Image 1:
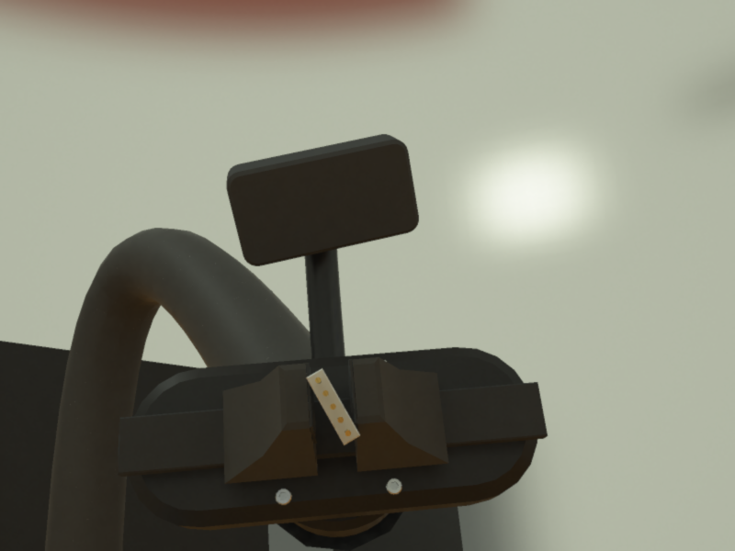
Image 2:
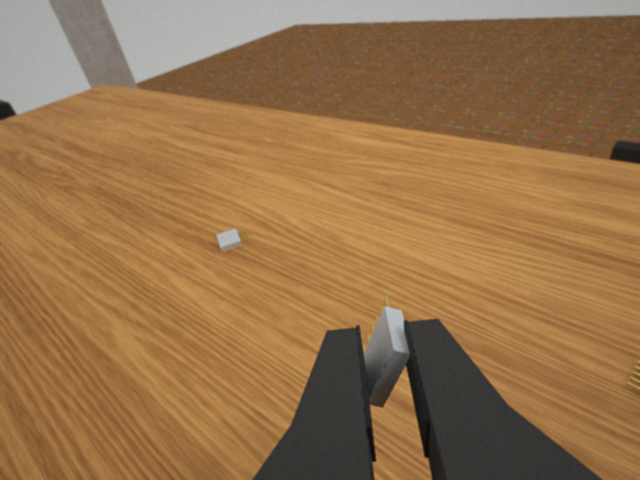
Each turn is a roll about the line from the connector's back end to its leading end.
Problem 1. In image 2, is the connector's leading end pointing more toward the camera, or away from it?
Away
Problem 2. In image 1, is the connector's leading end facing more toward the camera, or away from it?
Toward
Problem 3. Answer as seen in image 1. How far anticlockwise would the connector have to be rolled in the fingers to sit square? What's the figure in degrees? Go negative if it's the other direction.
-25
